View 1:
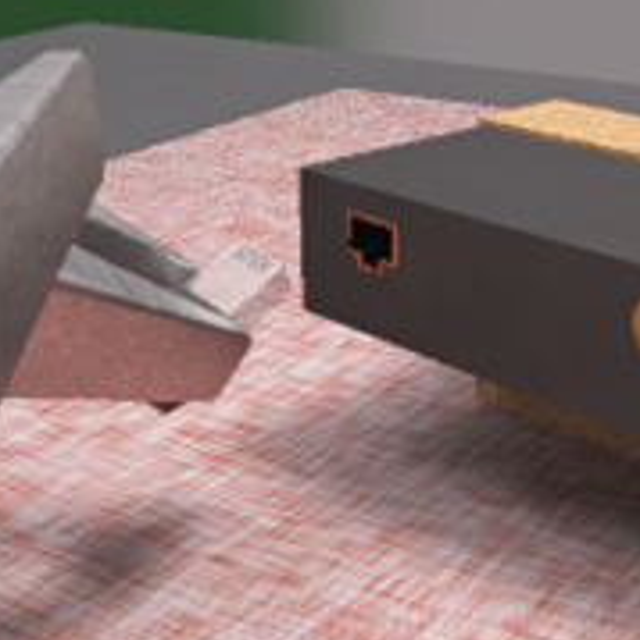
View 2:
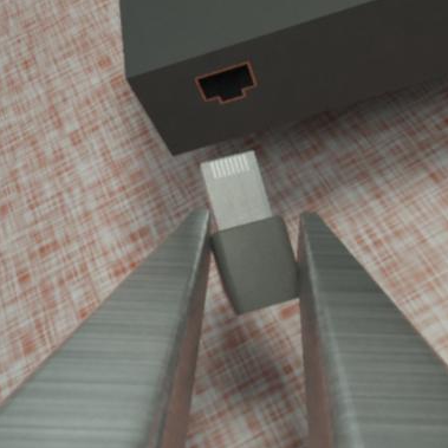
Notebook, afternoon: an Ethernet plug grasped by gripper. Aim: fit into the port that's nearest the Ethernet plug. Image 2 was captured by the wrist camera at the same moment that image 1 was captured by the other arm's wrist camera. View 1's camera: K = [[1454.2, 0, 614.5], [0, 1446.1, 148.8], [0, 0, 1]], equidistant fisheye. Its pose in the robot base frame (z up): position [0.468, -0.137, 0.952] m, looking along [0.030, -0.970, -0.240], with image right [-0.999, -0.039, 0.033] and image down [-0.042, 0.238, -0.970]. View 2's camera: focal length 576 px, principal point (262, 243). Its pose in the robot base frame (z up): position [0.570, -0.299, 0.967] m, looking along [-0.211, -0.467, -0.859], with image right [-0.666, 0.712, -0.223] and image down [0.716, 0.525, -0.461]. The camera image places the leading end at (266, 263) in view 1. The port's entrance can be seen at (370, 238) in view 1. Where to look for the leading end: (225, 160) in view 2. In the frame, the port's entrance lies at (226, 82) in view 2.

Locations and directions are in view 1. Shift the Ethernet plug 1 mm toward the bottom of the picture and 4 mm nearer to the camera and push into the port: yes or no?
No. Swing the Ethernet plug's tail end 24° toward the top of the picture and 10° nearer to the camera, pivoting on its leading end. Turn it 15° anticlockwise, as seen from its tail end. Then make that move, and push it straight in.
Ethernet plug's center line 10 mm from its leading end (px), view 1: (227, 298)
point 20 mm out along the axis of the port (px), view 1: (286, 262)
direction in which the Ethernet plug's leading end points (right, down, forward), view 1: [0.56, -0.57, 0.60]
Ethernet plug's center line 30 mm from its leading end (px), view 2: (264, 294)
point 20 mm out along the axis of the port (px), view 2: (239, 147)
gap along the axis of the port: 22 mm
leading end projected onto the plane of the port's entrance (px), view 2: (212, 88)
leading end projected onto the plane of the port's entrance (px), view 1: (357, 238)
